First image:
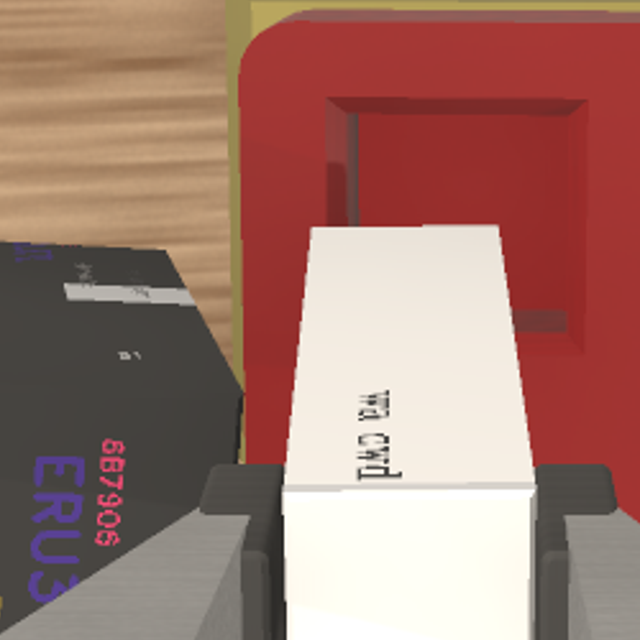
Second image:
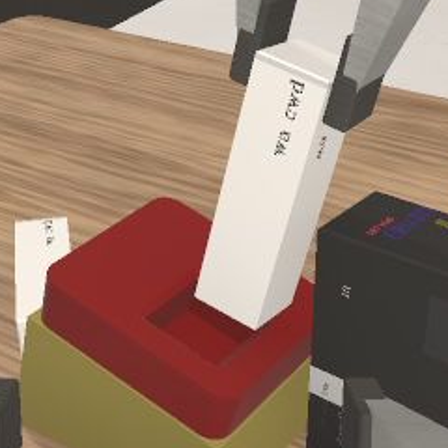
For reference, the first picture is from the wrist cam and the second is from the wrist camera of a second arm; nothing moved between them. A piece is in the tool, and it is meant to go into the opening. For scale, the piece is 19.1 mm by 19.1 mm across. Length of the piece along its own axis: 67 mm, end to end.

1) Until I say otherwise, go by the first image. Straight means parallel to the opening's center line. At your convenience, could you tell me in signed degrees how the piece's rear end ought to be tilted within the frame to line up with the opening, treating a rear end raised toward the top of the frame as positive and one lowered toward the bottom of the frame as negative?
+8°

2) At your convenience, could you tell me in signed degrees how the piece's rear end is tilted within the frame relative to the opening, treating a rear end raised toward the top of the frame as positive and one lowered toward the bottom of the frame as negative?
-8°

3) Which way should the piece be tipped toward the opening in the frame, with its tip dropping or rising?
dropping

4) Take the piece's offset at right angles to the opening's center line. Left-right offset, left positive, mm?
5.0 mm

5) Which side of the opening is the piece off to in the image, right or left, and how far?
Left, 5.0 mm

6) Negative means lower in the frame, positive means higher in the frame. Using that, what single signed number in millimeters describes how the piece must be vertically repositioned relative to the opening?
+8.5 mm

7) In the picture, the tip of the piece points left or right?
left

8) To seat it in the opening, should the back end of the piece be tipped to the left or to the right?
left
